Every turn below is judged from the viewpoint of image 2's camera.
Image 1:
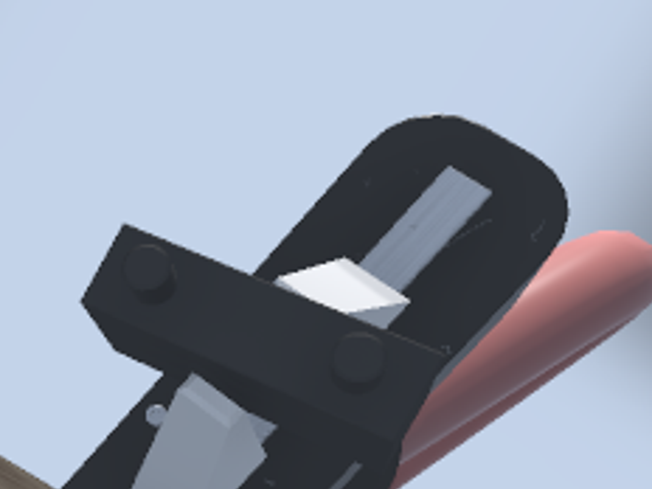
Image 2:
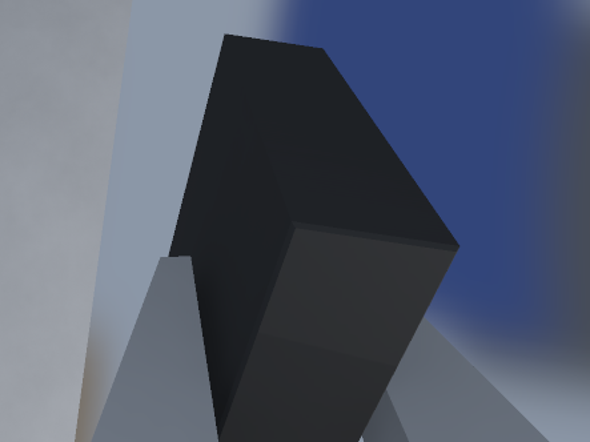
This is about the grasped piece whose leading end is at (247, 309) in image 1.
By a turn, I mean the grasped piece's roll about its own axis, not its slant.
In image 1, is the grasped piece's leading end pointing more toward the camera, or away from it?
toward

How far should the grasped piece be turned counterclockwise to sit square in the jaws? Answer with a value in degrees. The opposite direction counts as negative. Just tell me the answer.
12

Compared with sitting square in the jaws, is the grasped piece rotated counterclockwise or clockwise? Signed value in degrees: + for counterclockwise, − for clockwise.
-12
